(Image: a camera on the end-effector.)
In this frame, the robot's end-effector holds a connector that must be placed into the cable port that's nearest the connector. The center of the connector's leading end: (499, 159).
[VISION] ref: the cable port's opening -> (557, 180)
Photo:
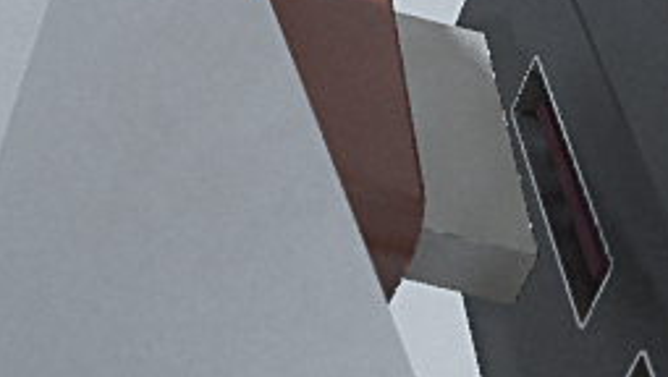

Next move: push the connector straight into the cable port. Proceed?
No. Roll the connector 5° counterclockwise, as seen from its rear end. Move the connector 1 mm down in the image and 1 mm toward the camera. Then push it straight in.
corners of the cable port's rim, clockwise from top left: (536, 57), (611, 266), (582, 327), (512, 110)
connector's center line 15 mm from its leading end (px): (331, 117)
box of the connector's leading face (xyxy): [465, 32, 540, 307]
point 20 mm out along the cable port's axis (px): (332, 122)
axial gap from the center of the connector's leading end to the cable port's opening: 5 mm
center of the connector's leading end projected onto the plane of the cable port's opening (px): (555, 173)
